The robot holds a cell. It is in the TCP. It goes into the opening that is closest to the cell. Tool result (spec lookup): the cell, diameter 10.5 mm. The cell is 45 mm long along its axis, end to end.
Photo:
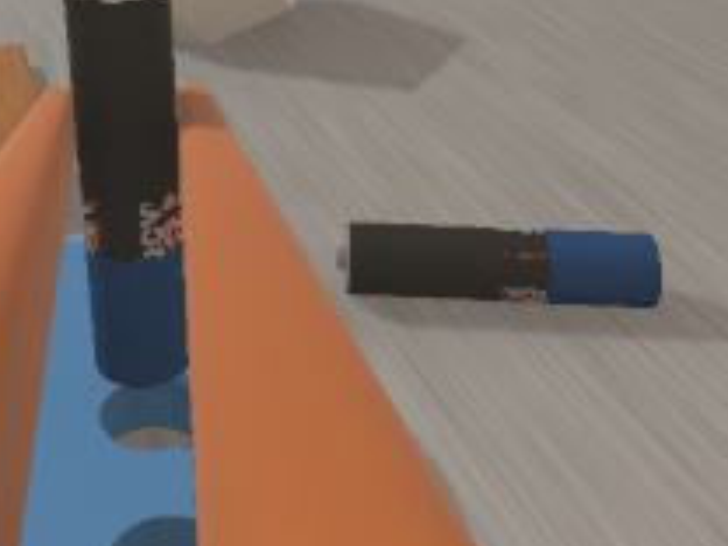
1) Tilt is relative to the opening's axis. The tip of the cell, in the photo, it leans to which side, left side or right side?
right

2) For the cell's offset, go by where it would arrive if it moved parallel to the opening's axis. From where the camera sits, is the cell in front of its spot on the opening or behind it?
behind

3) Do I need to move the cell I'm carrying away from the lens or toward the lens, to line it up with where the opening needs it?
I need to move it toward the lens.

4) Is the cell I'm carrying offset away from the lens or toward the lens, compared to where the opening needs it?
It's offset away from the lens.

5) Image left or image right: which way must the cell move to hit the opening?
Image right
